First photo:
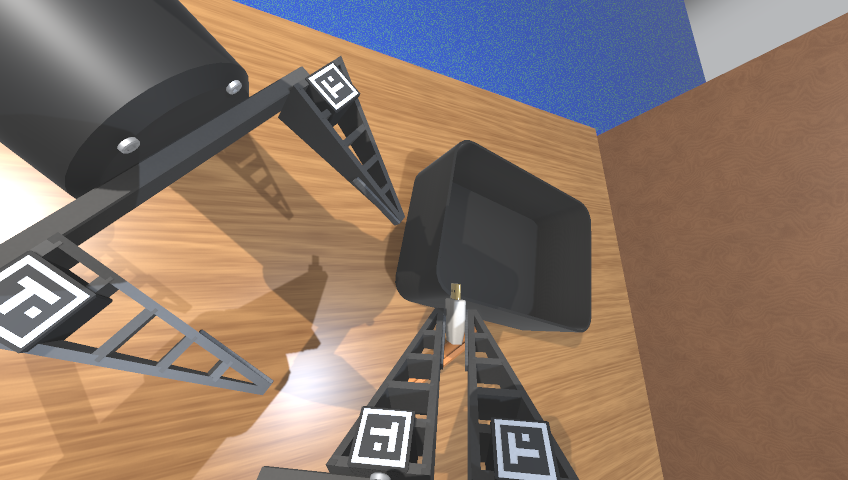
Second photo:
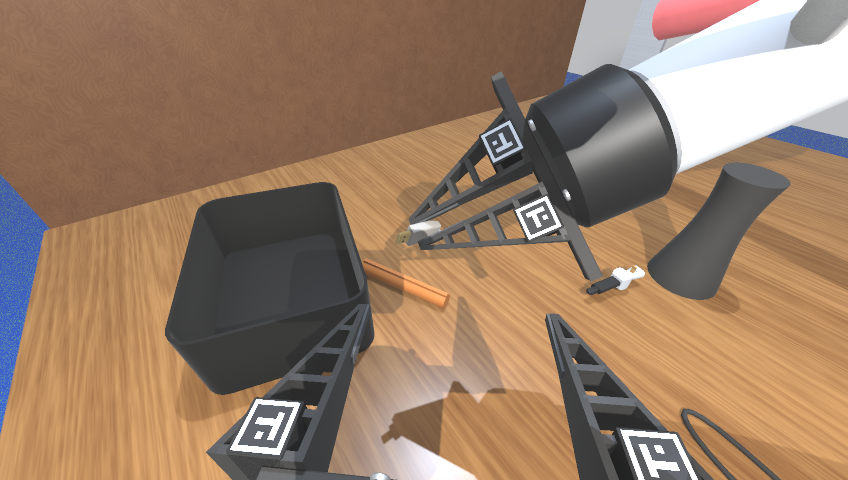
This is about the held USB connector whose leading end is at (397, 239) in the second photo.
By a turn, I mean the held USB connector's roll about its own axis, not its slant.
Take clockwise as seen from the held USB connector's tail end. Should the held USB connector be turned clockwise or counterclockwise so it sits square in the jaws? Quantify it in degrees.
20.2° counterclockwise

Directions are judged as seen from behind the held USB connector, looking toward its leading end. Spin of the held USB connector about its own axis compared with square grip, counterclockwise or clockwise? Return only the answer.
clockwise

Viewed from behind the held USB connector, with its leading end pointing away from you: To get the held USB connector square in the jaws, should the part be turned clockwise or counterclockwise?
counterclockwise
